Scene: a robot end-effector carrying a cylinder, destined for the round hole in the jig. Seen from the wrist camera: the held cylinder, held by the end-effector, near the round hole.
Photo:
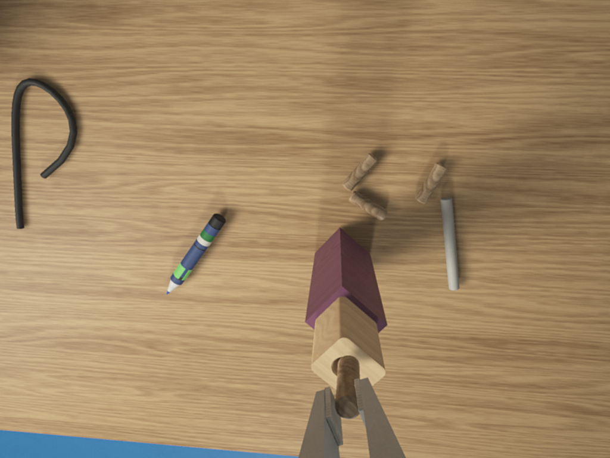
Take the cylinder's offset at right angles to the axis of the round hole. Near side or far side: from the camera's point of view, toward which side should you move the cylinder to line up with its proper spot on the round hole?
Far side

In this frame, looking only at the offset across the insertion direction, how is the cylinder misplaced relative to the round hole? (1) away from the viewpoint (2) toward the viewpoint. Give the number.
2

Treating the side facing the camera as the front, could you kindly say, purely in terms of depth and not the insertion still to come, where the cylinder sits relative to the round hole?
In front of it

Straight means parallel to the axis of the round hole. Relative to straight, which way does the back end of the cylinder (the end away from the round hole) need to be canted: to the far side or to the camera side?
Far side

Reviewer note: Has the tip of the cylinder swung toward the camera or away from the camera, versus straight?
The tip has swung 7° away from the camera.

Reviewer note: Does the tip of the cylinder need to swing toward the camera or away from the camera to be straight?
The tip needs to swing 7° toward the camera.

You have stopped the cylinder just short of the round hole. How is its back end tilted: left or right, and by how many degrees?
Left, 2°

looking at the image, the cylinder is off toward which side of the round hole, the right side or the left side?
the right side

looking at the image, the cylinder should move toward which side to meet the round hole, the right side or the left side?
the left side

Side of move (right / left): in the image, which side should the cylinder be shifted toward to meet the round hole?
Left
